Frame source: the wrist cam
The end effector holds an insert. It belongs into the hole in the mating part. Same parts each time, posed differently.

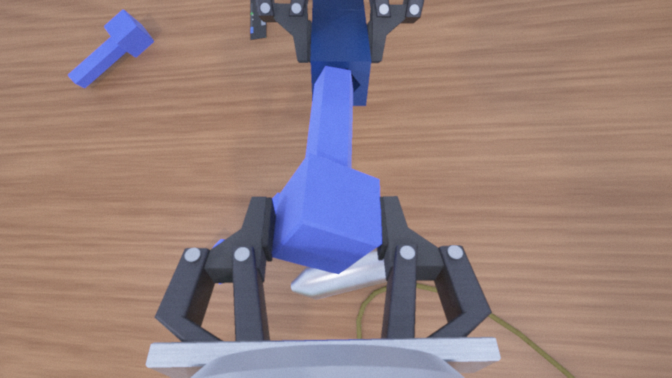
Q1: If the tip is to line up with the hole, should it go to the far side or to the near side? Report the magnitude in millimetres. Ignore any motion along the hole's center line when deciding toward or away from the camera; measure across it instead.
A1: 4.1 mm to the far side
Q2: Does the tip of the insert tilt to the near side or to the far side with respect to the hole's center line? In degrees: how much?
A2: 2° to the far side
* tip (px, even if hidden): (335, 81)

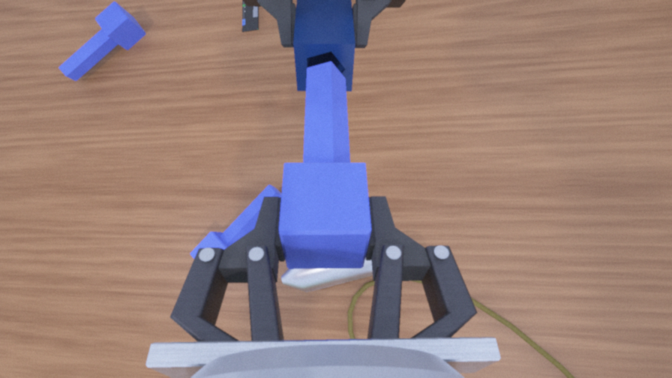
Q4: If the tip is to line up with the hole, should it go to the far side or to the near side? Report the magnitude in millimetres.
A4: 0.0 mm
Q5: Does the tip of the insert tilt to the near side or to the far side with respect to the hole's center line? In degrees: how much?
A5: 0°
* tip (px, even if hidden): (324, 77)

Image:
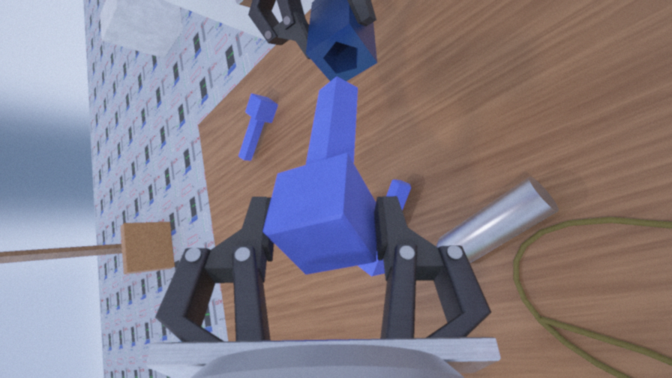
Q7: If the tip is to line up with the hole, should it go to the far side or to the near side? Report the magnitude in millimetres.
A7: 1.6 mm to the near side
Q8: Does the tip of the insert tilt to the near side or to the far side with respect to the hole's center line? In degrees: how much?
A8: 4° to the far side
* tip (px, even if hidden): (339, 93)

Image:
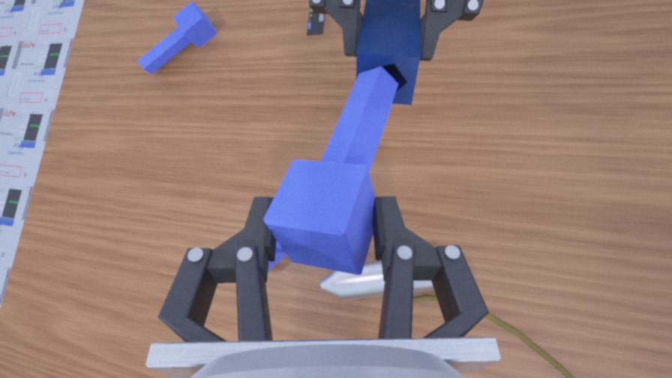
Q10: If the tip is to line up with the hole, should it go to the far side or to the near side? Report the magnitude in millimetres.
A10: 0.1 mm to the near side
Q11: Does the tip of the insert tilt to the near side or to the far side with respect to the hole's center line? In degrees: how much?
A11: 0°
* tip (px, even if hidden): (378, 82)

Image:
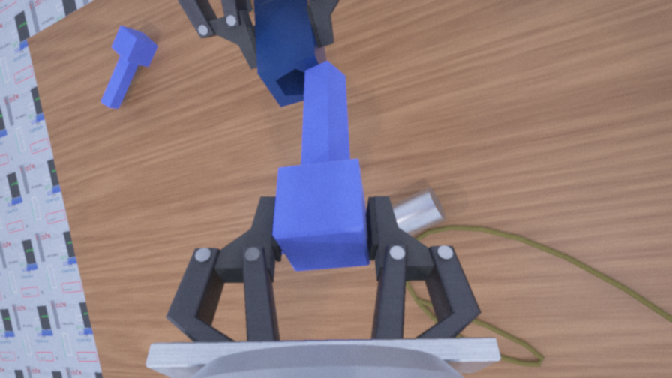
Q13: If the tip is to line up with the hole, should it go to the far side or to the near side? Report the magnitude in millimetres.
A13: 4.3 mm to the far side
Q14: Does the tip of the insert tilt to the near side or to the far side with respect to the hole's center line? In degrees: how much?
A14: 11° to the far side
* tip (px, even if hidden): (324, 77)
